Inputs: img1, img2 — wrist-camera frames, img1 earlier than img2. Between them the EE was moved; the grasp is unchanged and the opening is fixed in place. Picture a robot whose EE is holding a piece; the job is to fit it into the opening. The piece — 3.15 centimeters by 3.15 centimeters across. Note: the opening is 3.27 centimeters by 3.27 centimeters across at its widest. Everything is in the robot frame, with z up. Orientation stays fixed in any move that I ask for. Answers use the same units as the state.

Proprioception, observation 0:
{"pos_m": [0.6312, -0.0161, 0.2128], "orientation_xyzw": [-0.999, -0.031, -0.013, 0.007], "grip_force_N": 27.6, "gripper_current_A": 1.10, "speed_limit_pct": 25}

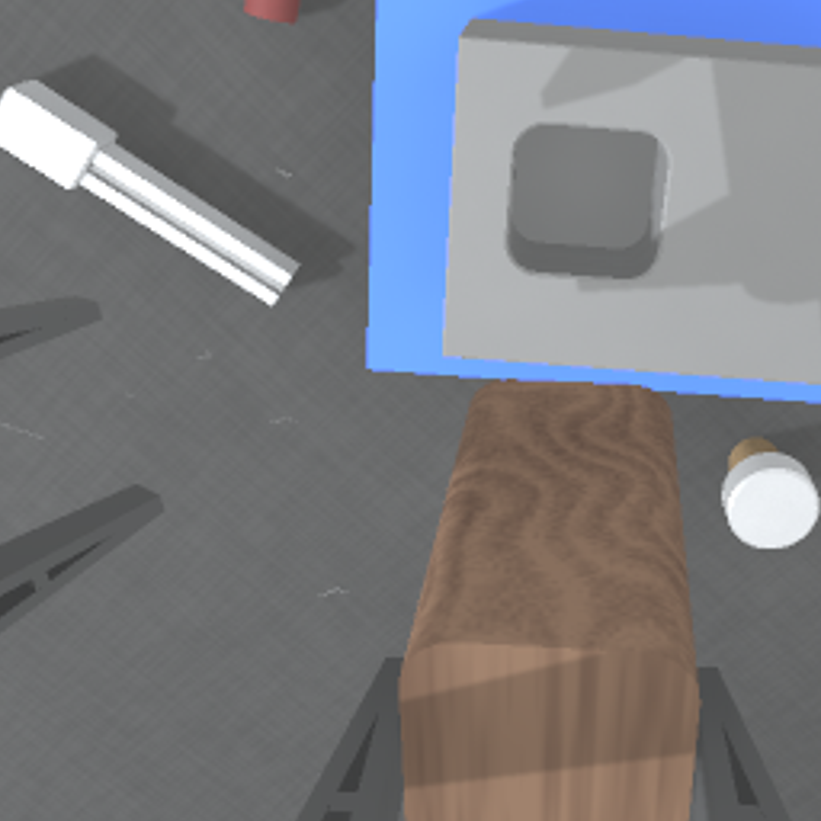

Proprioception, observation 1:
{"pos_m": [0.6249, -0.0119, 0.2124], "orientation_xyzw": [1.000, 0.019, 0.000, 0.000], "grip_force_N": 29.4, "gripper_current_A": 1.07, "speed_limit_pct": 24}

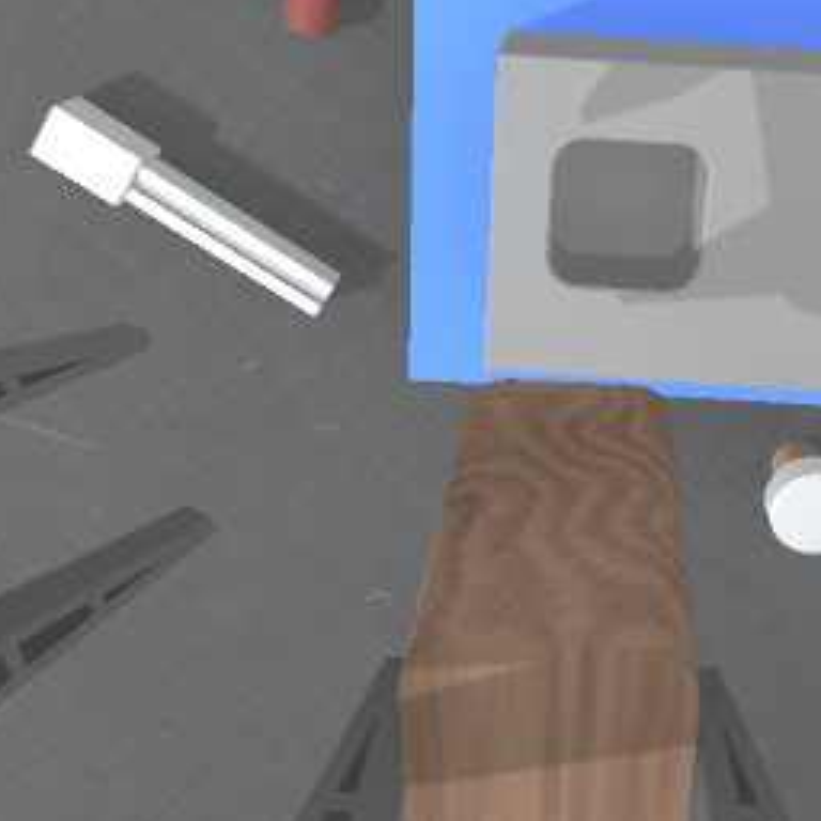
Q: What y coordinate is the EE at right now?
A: -0.0119
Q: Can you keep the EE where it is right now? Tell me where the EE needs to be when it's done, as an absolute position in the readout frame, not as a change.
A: [0.6249, -0.0119, 0.2124]
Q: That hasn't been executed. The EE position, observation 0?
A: [0.6312, -0.0161, 0.2128]
